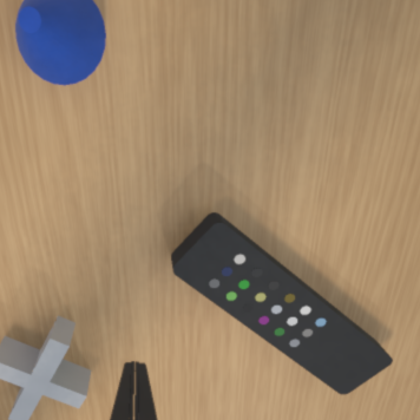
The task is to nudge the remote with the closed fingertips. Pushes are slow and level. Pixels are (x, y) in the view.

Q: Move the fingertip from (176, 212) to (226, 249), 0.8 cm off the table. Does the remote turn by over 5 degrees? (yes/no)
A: no
